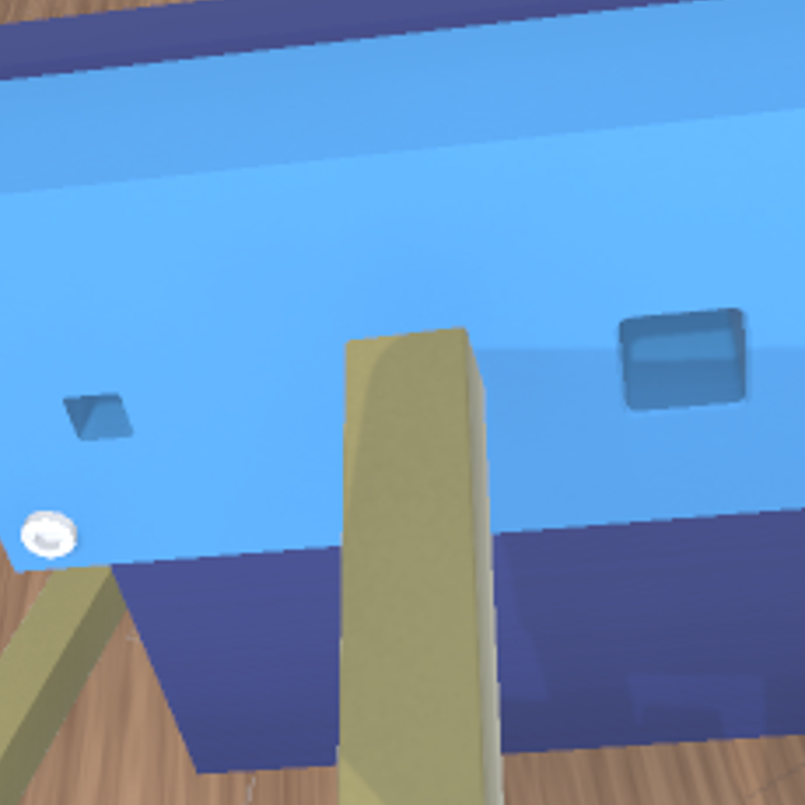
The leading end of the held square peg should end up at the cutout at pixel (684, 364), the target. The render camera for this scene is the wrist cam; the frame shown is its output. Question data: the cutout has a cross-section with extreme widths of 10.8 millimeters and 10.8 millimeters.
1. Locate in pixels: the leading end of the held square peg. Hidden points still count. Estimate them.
[416, 365]
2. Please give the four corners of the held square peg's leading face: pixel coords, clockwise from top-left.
[343, 341], [465, 326], [484, 388], [371, 401]
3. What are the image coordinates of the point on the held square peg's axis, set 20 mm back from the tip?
[420, 603]
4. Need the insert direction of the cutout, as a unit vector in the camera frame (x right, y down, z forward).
[0.02, -0.61, 0.80]
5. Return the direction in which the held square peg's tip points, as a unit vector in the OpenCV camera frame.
[-0.04, -0.83, 0.56]
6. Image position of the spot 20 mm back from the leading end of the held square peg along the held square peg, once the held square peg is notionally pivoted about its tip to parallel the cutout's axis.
[401, 552]
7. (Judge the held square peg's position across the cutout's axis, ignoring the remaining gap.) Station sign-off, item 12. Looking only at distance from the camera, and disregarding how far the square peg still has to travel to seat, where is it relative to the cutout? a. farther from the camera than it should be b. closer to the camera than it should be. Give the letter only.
b
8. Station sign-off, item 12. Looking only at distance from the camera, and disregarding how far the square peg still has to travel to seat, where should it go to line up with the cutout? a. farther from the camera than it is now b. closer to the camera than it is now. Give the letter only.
a
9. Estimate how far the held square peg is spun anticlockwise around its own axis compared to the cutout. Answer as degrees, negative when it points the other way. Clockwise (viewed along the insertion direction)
1.9
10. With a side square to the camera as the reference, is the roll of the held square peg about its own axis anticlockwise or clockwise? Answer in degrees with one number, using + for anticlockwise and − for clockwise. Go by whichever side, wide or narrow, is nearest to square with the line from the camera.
10.8
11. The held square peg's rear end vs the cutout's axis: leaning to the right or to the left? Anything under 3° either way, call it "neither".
neither
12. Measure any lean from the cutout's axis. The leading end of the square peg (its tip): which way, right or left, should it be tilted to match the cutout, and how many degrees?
Right, 1.7°
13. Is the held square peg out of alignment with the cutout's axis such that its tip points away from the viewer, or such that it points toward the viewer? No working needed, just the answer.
Toward
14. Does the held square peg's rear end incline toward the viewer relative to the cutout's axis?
No
